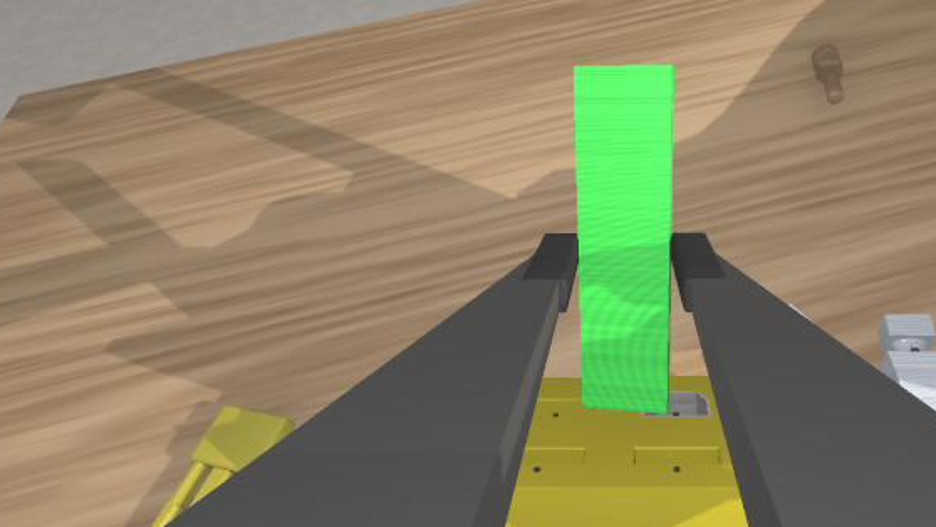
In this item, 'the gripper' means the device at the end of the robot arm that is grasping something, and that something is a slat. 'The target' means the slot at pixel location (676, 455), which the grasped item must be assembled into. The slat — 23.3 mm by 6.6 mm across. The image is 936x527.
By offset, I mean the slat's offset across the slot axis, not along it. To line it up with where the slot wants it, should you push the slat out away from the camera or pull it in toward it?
Pull in

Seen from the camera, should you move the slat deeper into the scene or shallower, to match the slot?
Shallower

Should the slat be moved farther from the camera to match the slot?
No

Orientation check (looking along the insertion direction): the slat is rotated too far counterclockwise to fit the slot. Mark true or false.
False

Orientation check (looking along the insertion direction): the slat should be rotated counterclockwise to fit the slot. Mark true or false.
True

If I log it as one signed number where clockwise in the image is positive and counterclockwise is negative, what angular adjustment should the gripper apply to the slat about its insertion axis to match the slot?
-5°

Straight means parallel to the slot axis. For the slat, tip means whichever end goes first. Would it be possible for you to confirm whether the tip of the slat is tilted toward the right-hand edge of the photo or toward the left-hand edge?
It is tilted toward the left-hand edge.

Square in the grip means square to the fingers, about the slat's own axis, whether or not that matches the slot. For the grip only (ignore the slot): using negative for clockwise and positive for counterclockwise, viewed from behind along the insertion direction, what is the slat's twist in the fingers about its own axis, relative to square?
-9°

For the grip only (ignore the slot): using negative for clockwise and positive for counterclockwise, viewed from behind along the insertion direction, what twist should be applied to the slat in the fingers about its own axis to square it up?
9°

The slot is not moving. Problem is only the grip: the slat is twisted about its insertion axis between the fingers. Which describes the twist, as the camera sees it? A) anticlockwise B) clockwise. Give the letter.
B

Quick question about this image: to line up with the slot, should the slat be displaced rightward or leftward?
It should be displaced rightward.

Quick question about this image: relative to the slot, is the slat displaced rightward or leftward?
It's displaced leftward.
